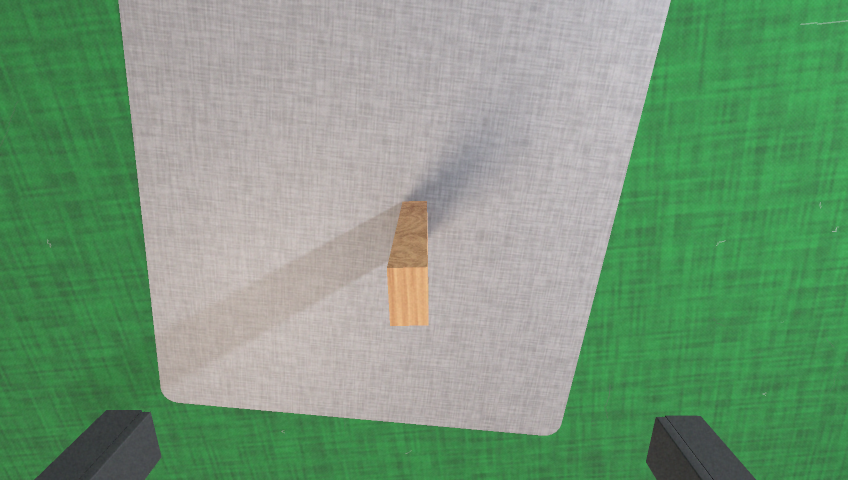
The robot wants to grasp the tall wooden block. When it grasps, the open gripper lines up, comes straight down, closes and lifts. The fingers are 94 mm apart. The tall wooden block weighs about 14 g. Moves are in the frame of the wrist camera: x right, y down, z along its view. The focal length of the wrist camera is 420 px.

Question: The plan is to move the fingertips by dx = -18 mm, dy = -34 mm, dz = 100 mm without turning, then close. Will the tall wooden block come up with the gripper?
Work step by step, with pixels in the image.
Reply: Open fingertips: [263, 248] and [481, 249]
Their height above the table: 42 mm
Way in: clear.
The fingers overlap it by 49 mm from their tips.
Width at the pads: 22 mm
Once gripped, the pads press on it head-on.
Weight: about 14 g
Center of mass: [412, 249], 1 mm horizontally from the middle of where it's gripped
The pads can hold that.
Answer: Yes

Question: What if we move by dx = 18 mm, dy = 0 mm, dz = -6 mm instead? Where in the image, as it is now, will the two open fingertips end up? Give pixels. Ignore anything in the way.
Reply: [235, 450] and [769, 455]

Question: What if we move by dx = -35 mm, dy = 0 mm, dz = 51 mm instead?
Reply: [151, 358] and [451, 361]

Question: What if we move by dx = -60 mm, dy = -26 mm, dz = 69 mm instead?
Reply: [111, 270] and [375, 272]

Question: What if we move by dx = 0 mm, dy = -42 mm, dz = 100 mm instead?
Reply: [305, 228] and [524, 230]
